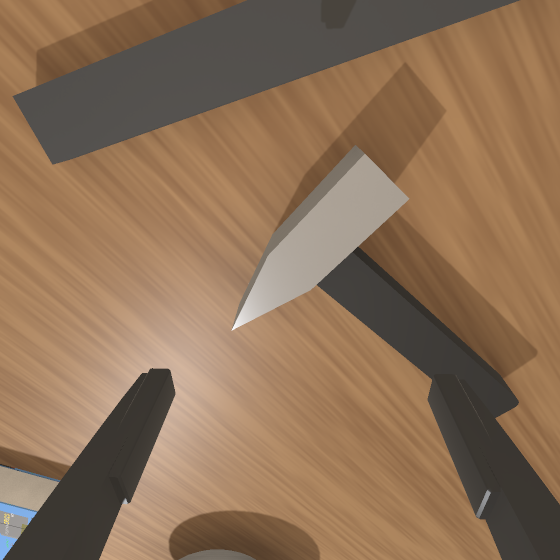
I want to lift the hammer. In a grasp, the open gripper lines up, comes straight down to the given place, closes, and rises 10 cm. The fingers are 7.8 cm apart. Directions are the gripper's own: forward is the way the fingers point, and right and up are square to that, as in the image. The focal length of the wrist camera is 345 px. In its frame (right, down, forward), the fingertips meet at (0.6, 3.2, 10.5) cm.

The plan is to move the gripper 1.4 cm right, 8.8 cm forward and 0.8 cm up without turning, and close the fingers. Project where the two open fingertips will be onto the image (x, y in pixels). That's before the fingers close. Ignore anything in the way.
(251, 246) and (403, 246)

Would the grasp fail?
No.

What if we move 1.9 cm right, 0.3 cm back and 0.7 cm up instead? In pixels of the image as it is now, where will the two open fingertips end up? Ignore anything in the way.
(230, 372) and (507, 378)
